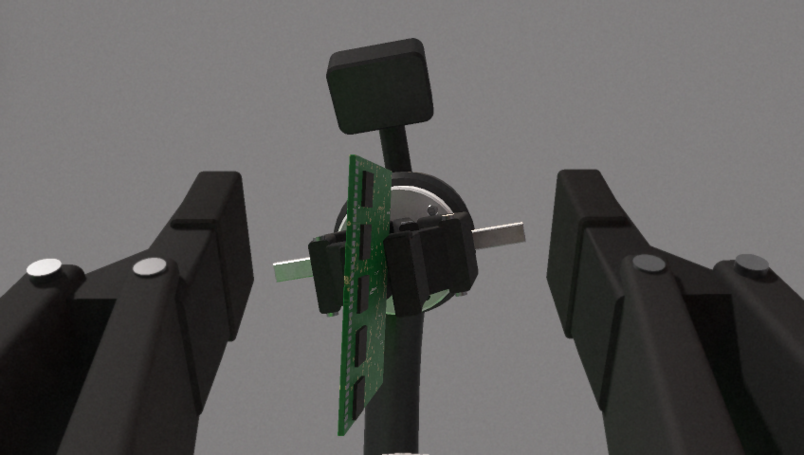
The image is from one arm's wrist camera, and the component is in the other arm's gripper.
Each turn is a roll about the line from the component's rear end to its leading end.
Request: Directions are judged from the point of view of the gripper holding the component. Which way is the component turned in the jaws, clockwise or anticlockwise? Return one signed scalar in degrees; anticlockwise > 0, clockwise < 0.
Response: 11.9
